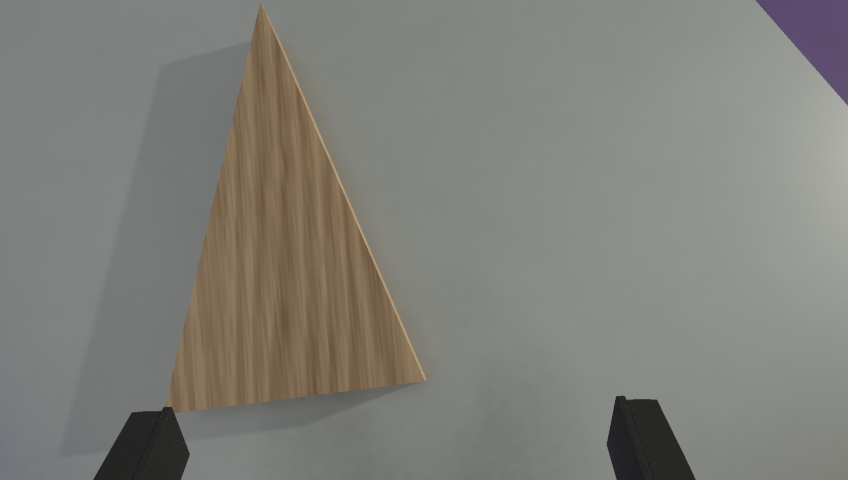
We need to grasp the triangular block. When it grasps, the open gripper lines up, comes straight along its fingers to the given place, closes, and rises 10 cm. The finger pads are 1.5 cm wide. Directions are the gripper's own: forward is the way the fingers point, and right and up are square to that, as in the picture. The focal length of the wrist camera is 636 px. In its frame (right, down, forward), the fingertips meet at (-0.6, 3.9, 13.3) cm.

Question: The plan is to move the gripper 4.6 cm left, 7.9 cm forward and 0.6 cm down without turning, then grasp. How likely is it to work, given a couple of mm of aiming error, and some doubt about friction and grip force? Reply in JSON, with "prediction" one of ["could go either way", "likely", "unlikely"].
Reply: {"prediction": "likely"}

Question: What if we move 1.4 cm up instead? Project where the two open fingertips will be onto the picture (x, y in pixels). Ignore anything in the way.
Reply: (164, 383) and (619, 372)

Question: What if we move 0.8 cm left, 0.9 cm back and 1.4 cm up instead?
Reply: (108, 423) and (591, 412)
